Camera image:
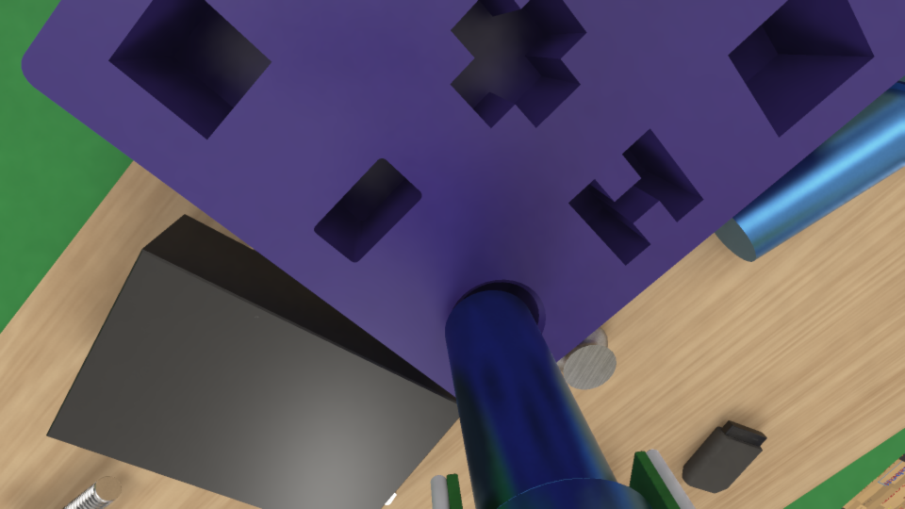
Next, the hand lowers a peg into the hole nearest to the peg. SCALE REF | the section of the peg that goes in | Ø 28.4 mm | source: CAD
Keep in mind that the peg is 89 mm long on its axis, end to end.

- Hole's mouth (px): (497, 323)
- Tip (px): (489, 329)
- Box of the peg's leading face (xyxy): [445, 290, 532, 366]
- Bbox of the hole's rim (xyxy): [454, 284, 540, 360]
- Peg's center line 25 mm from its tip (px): (506, 380)
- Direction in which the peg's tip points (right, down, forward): [-0.11, -0.40, 0.91]
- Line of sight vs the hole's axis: 35 deg
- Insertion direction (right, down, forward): [-0.12, -0.41, 0.91]
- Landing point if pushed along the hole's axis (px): (487, 324)
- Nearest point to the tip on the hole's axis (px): (499, 329)
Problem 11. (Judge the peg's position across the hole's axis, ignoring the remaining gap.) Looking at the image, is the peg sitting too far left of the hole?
Yes
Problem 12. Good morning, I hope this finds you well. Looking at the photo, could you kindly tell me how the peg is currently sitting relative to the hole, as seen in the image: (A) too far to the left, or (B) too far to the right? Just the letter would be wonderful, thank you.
A
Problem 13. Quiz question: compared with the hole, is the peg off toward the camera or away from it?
Toward it
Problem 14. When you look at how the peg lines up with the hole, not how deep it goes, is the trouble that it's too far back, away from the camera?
No
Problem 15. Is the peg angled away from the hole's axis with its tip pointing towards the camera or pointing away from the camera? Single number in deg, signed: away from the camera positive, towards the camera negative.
0
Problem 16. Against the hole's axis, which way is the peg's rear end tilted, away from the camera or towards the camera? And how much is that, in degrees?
0 deg
